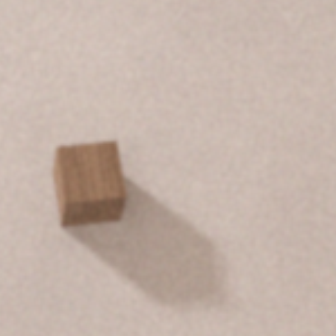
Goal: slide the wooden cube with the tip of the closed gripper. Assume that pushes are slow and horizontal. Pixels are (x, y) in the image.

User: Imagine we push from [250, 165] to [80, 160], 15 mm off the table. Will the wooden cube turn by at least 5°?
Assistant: Yes.
